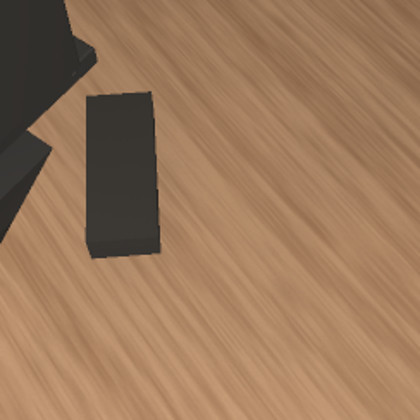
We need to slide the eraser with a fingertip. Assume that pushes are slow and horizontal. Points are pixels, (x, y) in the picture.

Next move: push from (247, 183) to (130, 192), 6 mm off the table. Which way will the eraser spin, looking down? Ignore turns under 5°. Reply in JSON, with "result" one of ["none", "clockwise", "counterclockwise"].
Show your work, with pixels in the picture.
In the picture, it goes mostly left.
The center of mass is at (122, 172).
The push's line passes below the center of mass.
Pushing left, below the center of mass, turns it clockwise.
Answer: {"result": "clockwise"}
